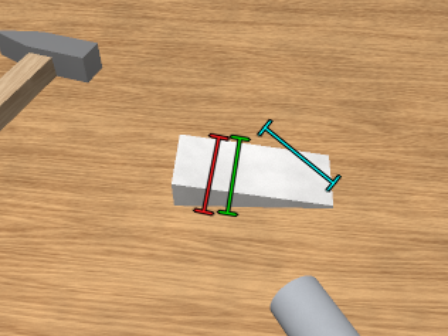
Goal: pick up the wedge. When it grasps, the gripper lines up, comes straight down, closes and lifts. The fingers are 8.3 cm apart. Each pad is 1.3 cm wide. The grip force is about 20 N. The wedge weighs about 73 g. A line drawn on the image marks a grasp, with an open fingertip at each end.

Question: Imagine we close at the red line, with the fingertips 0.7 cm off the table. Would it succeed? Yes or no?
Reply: Yes
